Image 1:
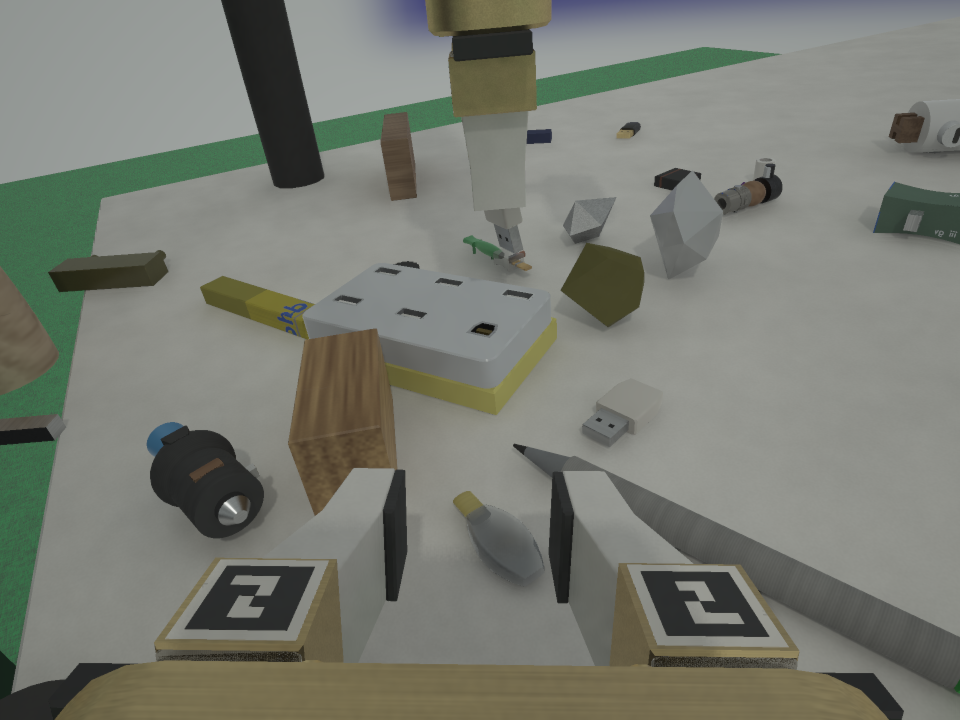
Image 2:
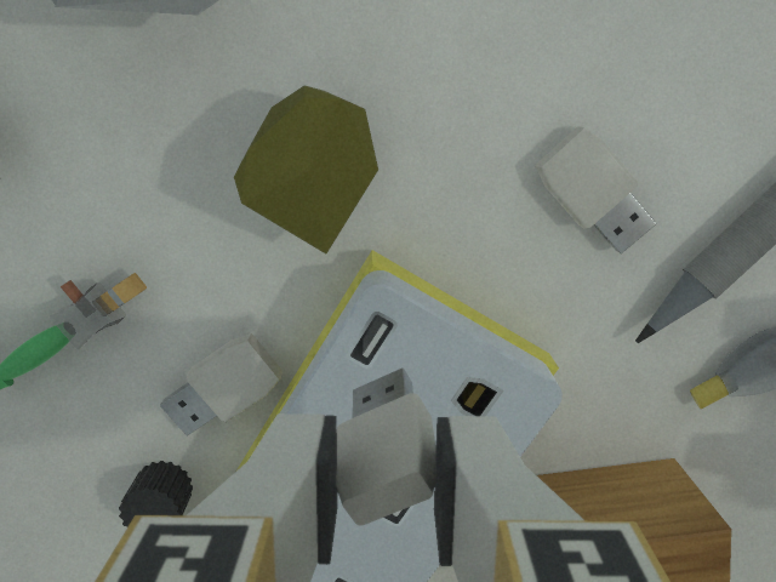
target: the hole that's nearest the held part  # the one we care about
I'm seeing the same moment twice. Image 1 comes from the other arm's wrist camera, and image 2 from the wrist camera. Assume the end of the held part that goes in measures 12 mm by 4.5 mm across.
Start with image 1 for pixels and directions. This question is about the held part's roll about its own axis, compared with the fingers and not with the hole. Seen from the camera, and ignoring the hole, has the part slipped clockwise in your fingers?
No
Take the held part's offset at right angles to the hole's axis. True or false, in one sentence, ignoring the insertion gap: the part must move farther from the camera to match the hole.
True, it must move farther from the camera.
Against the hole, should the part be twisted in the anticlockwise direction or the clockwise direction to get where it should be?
anticlockwise
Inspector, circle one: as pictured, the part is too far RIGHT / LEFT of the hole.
Left
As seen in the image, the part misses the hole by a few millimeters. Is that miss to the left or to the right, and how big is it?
To the left, 1 mm
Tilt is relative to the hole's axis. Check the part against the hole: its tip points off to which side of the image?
Right
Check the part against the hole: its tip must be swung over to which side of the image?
Left
